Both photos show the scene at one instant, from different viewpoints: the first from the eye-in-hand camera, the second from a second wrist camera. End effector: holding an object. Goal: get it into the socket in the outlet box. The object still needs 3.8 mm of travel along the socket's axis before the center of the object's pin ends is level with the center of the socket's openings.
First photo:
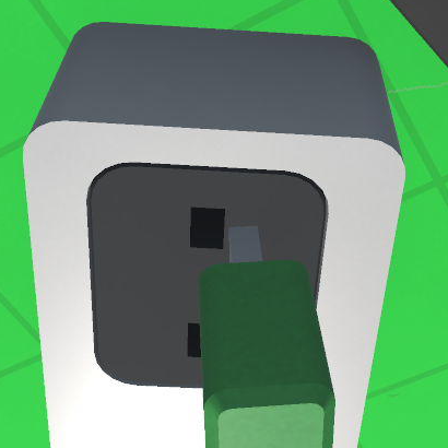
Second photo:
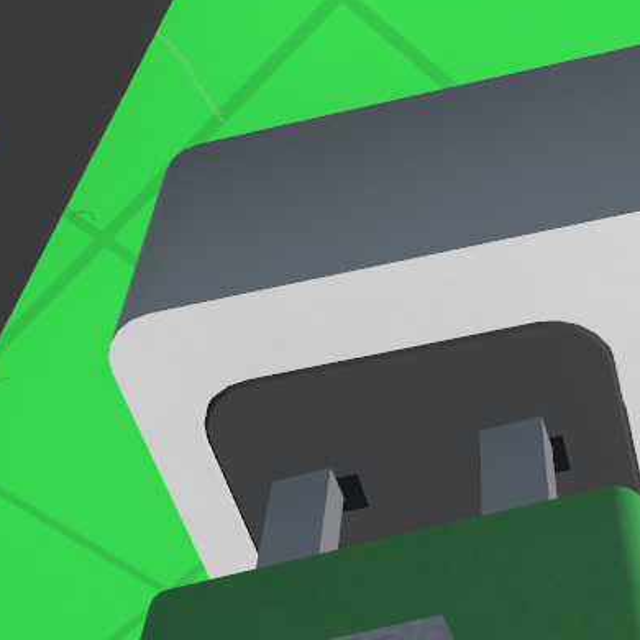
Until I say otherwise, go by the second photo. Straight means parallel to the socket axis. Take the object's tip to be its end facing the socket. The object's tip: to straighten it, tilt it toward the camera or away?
Toward, by 5°.
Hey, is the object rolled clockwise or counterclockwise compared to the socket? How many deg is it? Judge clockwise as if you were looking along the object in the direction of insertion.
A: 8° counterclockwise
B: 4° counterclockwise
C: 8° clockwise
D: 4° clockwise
B
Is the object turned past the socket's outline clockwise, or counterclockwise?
counterclockwise
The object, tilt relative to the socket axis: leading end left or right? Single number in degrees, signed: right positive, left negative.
1
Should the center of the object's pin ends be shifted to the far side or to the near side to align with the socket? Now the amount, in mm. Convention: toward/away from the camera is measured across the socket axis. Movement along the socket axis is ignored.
Far side, 5.7 mm
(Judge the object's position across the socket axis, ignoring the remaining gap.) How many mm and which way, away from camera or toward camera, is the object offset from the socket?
5.7 mm toward the camera.
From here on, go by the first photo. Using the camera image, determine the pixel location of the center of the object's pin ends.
(244, 302)
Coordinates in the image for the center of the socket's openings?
(205, 287)
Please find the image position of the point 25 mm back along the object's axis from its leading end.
(258, 432)
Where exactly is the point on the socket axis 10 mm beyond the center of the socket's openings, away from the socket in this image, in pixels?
(201, 331)
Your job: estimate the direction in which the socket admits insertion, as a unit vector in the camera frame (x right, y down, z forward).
[0.00, -0.54, 0.84]
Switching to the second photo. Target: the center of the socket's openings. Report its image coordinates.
(430, 478)
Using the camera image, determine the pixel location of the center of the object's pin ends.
(410, 461)
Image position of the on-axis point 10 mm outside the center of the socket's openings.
(431, 547)
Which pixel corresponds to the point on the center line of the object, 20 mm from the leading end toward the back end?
(403, 600)
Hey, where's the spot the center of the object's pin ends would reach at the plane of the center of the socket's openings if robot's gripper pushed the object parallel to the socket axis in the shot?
(410, 437)
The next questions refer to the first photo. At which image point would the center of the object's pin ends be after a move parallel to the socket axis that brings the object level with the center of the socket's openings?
(244, 286)
